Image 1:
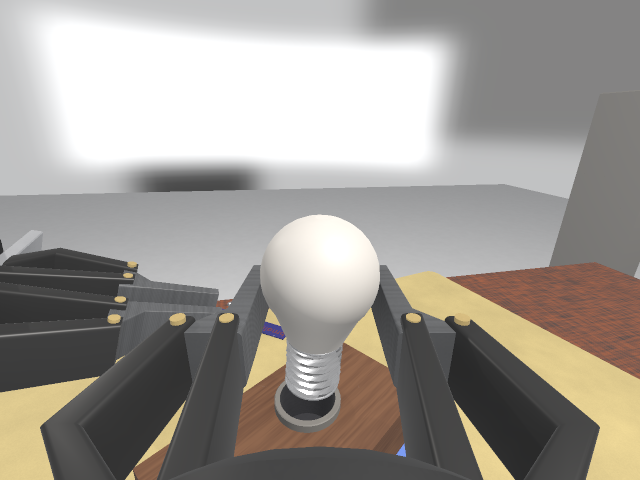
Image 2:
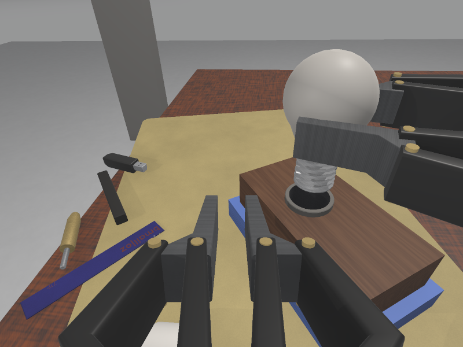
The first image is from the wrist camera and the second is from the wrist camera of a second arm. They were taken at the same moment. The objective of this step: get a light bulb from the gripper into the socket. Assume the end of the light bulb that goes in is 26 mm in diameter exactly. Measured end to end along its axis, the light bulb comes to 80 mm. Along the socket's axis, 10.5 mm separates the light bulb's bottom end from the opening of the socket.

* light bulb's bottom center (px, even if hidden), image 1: [312, 380]
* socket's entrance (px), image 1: [307, 396]
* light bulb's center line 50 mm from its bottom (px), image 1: [319, 286]
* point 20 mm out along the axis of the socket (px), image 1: [308, 363]
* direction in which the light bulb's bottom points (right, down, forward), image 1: [-0.07, 0.94, 0.34]
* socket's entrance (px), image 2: [309, 195]
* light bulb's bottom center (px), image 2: [312, 182]
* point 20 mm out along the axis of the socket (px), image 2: [313, 171]
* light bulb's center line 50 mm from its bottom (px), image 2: [326, 109]
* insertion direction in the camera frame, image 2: [0.03, 0.80, 0.59]
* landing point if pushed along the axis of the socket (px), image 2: [310, 194]
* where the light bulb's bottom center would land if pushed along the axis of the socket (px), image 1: [311, 397]
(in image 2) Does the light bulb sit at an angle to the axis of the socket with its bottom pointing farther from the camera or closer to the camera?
closer
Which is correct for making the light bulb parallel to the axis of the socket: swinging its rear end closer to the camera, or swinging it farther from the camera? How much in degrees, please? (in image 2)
closer, 2°
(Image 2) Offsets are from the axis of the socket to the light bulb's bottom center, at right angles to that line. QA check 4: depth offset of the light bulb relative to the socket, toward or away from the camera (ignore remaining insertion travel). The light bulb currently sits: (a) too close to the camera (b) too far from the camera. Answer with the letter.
b
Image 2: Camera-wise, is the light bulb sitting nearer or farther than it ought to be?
farther
